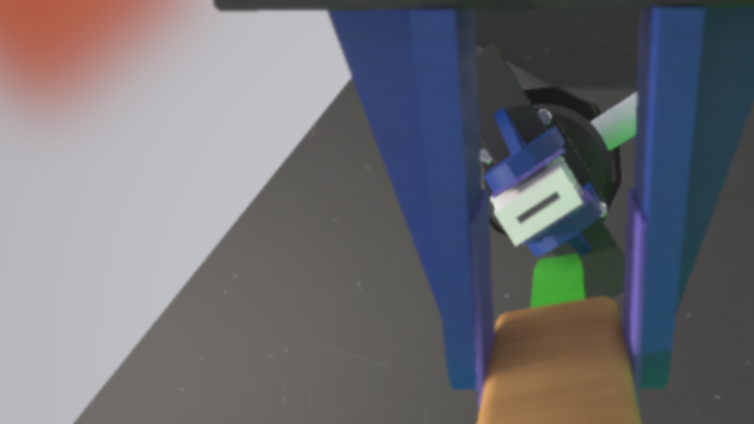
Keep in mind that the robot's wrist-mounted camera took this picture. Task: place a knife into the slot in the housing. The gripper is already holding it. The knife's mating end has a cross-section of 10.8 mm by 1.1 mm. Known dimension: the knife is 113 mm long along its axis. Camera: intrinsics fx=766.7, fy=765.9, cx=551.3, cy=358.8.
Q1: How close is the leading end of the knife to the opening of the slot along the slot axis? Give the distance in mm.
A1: Unclear from nearly end-on: probably 1 to 21 mm. A look from the side would settle it.
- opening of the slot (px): (538,207)
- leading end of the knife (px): (557,257)
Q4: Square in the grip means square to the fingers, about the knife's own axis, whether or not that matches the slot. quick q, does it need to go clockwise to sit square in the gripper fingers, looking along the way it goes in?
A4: yes
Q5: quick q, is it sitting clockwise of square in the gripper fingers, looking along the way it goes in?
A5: no
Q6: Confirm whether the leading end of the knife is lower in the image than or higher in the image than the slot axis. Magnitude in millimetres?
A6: lower, 10.6 mm
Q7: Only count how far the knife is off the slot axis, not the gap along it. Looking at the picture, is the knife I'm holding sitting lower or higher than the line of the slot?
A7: lower
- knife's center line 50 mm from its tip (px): (558,344)
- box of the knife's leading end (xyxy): [538, 253, 576, 262]
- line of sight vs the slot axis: 7 deg
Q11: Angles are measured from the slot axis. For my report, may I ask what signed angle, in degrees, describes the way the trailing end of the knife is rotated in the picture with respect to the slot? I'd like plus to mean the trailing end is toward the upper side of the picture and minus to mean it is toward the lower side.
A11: -7°
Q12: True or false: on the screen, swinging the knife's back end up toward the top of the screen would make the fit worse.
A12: False
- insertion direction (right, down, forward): [-0.03, -0.31, 0.95]
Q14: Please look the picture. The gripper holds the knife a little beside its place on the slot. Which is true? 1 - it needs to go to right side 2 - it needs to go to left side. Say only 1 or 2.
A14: 2
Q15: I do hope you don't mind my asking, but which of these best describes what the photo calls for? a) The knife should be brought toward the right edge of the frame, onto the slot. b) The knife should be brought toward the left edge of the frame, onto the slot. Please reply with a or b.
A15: b
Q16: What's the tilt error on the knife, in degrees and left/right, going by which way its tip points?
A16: 2° right
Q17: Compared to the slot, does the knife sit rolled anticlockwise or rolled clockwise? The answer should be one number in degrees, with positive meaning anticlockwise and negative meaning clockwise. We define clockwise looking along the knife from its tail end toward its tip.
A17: -22
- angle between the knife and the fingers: 90 deg
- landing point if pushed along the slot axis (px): (556,251)
